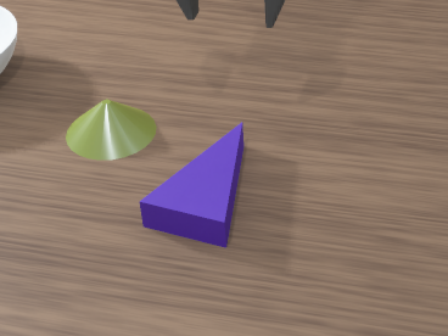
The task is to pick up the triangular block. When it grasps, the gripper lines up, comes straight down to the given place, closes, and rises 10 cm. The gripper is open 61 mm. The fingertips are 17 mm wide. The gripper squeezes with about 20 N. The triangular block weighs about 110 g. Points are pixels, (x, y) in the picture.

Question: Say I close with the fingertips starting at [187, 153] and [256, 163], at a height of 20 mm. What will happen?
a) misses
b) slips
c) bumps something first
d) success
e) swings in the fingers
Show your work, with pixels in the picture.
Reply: Way in: clear.
The fingers overlap it by 7 mm from their tips.
Width at the pads: 30 mm
Once gripped, the pads press on it about 15° from head-on.
Weight: about 110 g
Center of mass: [204, 192], 37 mm horizontally from the middle of where it's gripped
The pads can hold that.
Answer: d
